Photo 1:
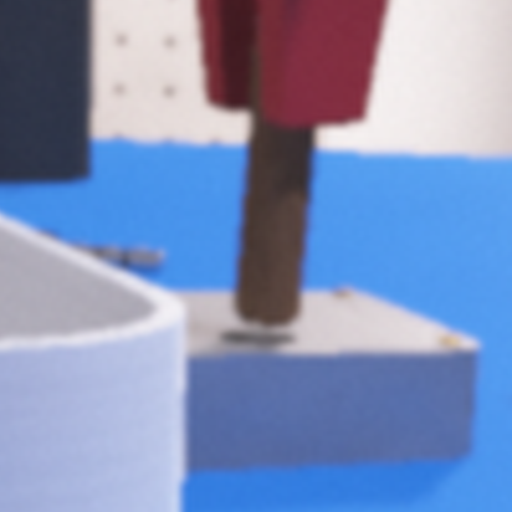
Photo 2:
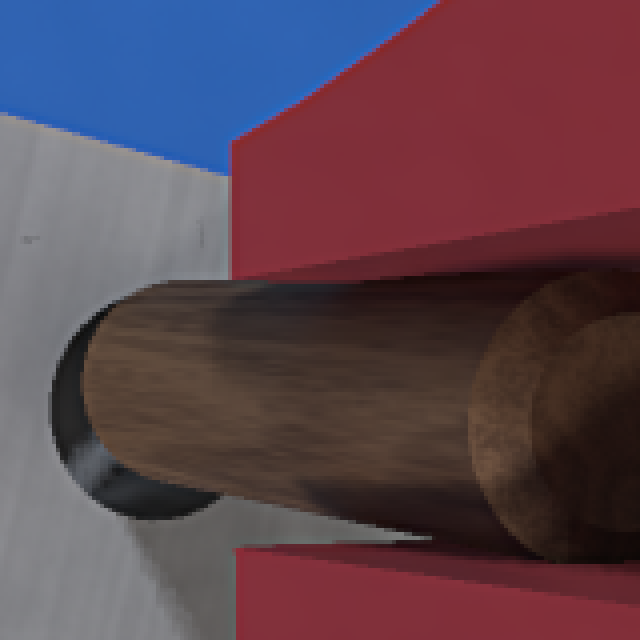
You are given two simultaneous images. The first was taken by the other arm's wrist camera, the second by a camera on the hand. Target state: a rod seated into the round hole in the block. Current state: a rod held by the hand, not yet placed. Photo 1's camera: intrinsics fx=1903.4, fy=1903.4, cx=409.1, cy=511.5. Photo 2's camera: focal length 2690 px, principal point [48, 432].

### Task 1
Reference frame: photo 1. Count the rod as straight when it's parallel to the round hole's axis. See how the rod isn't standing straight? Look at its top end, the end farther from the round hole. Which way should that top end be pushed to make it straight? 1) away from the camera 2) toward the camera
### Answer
2
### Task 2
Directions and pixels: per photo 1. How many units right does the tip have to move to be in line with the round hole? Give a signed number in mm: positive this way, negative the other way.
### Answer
-1
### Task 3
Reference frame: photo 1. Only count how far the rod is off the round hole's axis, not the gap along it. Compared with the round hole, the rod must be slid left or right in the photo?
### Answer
Left
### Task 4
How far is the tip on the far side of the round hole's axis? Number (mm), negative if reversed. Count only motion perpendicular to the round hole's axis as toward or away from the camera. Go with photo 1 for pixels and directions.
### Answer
-1
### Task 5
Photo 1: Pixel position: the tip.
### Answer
[265, 323]
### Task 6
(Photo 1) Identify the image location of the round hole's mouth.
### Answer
[258, 337]
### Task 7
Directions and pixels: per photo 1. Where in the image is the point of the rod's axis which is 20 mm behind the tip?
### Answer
[276, 205]
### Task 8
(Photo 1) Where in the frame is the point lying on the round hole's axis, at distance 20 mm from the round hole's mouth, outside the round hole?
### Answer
[263, 220]
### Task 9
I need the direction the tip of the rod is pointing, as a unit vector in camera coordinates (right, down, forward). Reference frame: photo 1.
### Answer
[-0.11, 0.97, 0.23]
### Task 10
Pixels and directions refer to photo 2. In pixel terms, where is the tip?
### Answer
[170, 380]
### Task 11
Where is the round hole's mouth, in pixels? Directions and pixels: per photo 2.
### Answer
[158, 406]
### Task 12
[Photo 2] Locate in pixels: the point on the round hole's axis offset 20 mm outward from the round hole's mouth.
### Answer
[293, 422]
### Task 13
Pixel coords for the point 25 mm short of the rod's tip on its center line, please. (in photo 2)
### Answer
[324, 395]
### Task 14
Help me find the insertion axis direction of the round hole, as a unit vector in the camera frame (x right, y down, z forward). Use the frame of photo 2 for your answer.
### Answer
[-0.31, -0.05, 0.95]
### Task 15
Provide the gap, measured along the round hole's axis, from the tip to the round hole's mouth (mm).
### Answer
3
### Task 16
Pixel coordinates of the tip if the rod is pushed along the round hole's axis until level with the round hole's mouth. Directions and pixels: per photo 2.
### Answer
[154, 379]
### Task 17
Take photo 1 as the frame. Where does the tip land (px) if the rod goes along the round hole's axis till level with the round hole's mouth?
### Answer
[264, 338]
